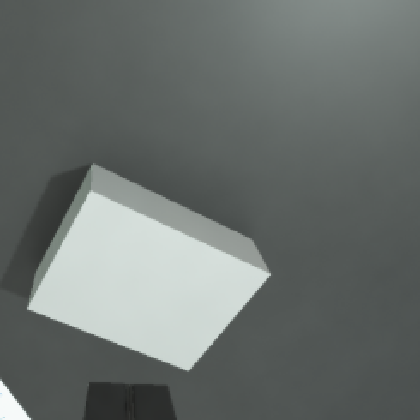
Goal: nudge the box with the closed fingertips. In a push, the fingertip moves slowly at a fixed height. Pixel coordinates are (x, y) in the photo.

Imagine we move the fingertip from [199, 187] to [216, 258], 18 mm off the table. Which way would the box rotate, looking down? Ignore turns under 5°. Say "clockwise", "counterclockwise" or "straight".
clockwise
